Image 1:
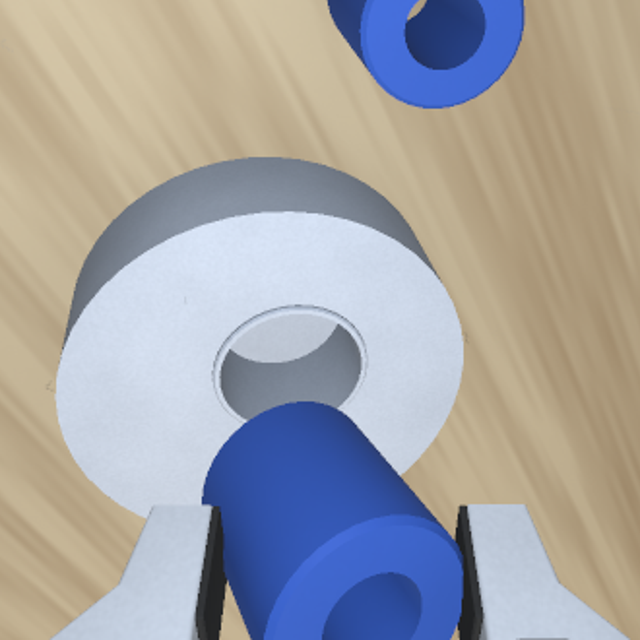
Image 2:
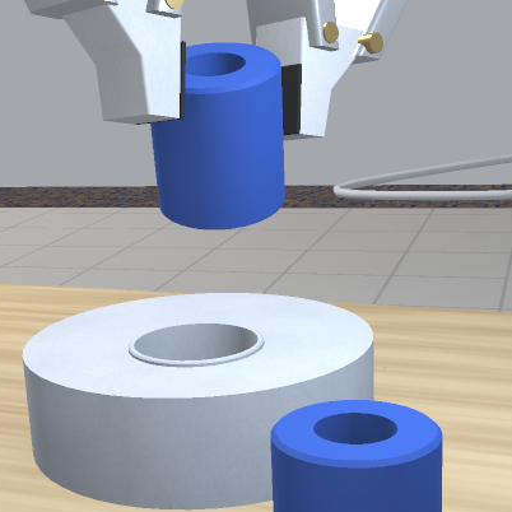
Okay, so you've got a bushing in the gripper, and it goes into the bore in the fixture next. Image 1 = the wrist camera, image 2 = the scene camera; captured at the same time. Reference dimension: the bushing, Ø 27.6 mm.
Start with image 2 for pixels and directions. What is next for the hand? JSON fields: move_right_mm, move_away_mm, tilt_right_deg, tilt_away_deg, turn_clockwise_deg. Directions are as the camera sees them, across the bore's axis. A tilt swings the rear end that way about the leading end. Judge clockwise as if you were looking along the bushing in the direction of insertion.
{"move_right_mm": -7.5, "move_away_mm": 1.2, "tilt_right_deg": 1, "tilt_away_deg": 18, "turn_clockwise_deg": 0}
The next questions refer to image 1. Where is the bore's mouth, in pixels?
[292, 373]
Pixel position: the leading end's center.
[288, 483]
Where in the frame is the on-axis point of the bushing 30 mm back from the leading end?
[371, 620]
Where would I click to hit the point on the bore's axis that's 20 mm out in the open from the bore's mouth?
[307, 447]
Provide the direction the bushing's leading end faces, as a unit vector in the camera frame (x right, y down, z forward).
[-0.41, -0.19, 0.89]
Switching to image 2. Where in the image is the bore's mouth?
[195, 341]
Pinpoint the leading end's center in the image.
[221, 199]
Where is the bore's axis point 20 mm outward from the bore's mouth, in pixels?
[190, 255]
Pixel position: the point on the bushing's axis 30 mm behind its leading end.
[212, 66]
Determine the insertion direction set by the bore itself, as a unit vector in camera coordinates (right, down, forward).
[0.06, 0.96, 0.28]
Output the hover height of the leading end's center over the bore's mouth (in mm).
32.4 mm
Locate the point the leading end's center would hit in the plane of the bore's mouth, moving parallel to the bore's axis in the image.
[228, 340]
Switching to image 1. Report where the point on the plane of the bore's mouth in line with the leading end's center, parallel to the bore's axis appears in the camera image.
[266, 352]
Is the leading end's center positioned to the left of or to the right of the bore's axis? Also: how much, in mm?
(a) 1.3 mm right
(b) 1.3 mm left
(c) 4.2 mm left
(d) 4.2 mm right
c
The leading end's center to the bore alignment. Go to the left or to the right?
Right
